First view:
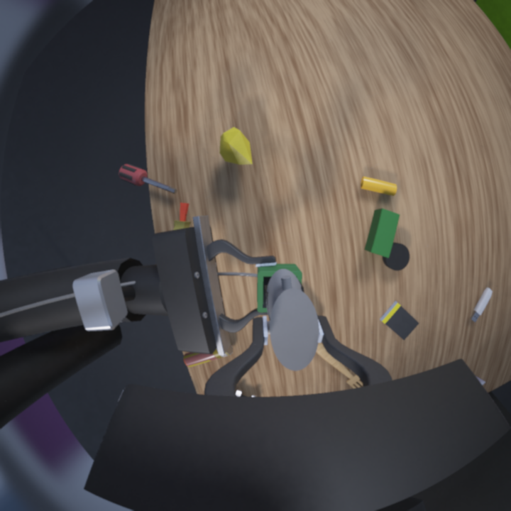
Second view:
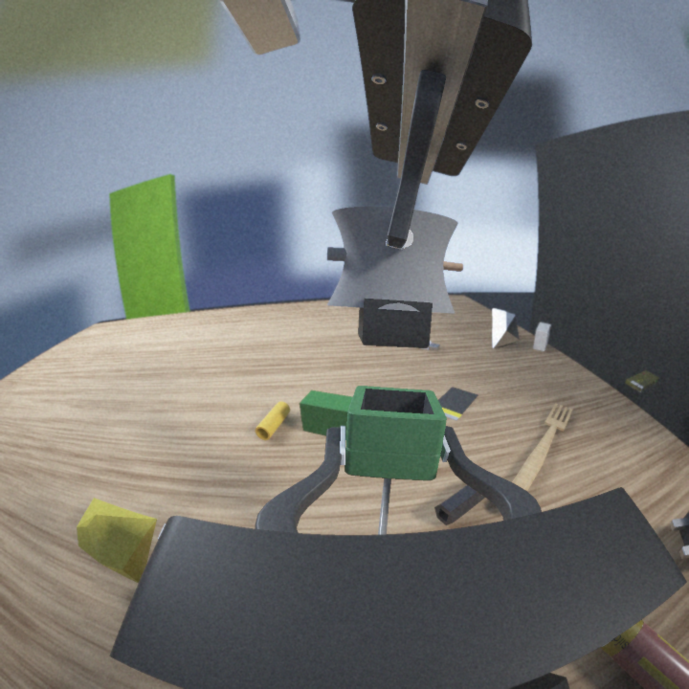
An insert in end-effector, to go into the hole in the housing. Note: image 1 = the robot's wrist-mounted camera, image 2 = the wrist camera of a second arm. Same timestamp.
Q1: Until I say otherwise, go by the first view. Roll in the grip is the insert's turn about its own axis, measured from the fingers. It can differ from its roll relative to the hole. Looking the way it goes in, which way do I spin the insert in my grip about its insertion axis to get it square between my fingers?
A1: Clockwise
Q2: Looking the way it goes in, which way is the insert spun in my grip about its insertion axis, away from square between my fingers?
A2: Counterclockwise
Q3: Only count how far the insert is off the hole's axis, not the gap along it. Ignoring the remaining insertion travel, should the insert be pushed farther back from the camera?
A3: Yes.
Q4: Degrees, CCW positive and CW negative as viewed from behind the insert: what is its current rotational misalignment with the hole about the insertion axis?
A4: 9°
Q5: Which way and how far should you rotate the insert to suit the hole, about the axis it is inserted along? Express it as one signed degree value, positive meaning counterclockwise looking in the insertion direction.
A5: -9°
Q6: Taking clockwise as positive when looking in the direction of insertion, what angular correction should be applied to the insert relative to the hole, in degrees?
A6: 9°
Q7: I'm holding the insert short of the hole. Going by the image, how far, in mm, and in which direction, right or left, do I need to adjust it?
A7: 1.4 mm, left
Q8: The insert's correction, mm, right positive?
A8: -1.4 mm
